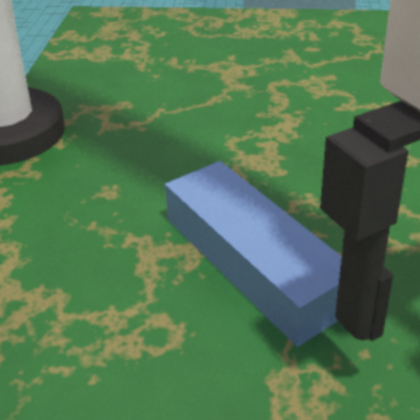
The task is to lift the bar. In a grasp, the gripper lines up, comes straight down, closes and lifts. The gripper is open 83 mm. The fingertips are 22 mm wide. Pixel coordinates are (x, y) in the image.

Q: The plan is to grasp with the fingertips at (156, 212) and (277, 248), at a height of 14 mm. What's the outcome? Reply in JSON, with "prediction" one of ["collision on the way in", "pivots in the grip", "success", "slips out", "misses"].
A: {"prediction": "collision on the way in"}
